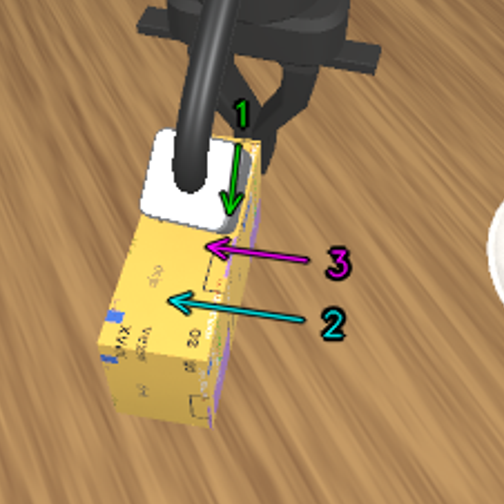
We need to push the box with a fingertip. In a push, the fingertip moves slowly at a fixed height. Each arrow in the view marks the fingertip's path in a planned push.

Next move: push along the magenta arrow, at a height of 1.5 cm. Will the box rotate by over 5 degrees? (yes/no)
yes
